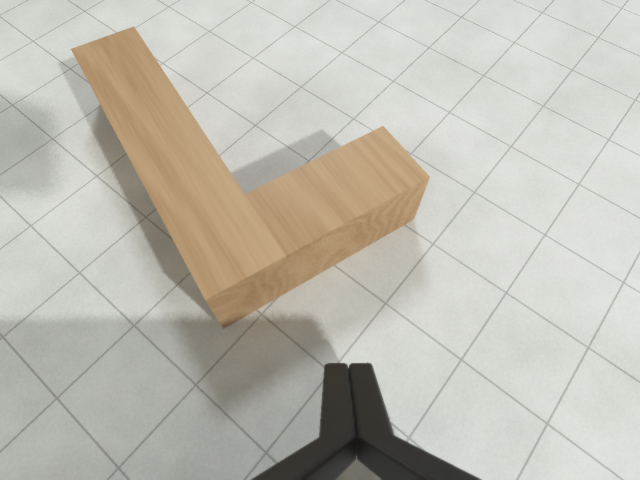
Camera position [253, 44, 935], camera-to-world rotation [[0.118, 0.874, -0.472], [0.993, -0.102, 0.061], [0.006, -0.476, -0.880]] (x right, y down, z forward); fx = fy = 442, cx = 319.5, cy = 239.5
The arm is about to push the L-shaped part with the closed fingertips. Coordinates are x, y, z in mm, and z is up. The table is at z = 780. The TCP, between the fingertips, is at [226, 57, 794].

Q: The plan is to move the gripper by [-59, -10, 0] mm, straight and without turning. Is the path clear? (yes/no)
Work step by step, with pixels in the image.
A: Path of the gripper's tip: [348, 375] to [299, 219]
Height above the table: 14 mm to 14 mm
After 36 mm, a finger hits the L-shaped part at [297, 265].
Answer: no
